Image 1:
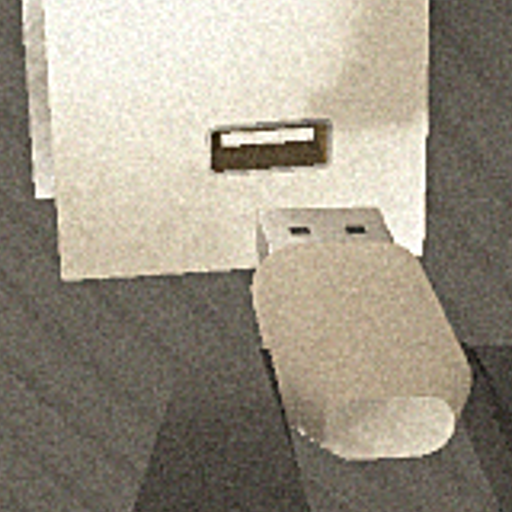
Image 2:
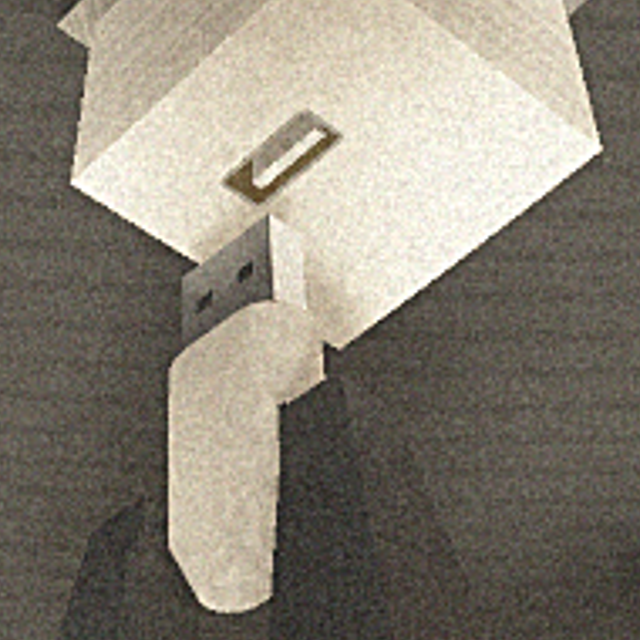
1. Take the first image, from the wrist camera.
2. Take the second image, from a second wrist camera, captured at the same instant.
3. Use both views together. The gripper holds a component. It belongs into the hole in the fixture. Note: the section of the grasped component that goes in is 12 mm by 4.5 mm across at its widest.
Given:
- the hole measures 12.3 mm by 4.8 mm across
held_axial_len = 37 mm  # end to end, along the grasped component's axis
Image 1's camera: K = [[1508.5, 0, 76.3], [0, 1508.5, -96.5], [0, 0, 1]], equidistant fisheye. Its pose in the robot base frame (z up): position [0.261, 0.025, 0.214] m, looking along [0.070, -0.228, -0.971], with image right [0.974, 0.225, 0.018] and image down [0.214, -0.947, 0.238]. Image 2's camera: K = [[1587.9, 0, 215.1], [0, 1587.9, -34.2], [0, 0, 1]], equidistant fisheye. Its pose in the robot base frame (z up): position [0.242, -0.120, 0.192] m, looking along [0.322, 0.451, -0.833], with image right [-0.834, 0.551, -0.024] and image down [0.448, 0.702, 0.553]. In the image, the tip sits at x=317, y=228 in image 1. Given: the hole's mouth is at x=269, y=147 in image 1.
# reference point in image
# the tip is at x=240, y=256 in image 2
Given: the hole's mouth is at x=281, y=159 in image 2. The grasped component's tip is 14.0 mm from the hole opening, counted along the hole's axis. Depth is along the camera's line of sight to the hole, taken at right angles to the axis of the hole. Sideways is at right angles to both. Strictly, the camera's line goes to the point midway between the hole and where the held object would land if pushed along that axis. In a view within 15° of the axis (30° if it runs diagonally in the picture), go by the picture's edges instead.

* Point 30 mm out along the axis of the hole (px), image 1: x=316, y=281
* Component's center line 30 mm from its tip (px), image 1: x=372, y=380
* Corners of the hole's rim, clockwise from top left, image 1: x=210, y=130, x=327, y=122, x=327, y=164, x=211, y=172
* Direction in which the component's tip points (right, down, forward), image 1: [0.00, -0.21, 0.98]
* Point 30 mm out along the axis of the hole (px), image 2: x=283, y=380
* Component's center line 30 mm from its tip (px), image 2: x=249, y=510
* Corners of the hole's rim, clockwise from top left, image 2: x=224, y=182, x=304, y=112, x=339, y=136, x=259, y=204
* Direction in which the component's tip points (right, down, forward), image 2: [-0.01, -0.56, 0.83]
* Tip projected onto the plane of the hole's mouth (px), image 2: x=242, y=161
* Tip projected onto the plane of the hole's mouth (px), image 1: x=295, y=170
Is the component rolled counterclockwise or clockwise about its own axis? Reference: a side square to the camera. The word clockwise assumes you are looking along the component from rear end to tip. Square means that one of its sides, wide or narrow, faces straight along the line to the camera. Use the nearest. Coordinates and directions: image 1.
Clockwise
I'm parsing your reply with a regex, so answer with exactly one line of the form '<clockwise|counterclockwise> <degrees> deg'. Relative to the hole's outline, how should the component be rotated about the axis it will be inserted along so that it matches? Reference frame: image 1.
counterclockwise 3 deg
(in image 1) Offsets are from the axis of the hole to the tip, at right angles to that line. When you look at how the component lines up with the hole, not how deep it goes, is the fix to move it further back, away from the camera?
No
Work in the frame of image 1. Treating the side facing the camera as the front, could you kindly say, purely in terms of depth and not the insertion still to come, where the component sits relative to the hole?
Behind it
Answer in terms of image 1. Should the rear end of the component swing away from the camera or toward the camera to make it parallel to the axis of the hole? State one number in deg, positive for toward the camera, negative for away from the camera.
-2
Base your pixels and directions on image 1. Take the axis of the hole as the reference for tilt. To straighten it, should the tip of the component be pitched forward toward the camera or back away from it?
The tip should be pitched forward toward the camera.
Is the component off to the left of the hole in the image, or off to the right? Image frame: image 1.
It's off to the right.
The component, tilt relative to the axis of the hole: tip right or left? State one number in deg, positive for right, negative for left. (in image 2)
-2
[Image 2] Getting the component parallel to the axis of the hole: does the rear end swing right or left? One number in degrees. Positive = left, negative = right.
2
